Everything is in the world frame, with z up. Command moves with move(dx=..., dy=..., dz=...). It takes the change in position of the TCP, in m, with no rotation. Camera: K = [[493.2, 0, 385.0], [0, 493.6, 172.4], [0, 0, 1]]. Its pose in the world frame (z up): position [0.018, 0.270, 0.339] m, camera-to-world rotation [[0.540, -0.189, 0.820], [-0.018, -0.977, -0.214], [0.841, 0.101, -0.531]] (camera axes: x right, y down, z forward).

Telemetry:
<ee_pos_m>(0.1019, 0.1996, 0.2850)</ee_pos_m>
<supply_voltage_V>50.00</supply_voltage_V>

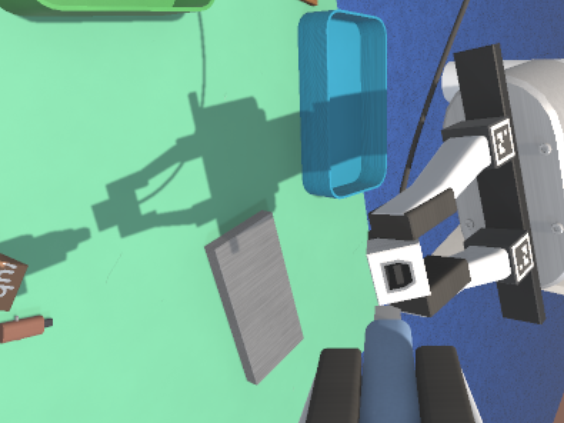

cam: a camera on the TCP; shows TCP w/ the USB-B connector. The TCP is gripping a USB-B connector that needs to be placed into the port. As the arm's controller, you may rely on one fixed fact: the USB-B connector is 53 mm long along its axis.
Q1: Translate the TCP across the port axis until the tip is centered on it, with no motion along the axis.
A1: move(dx=0.0020, dy=0.0076, dz=0.0031)
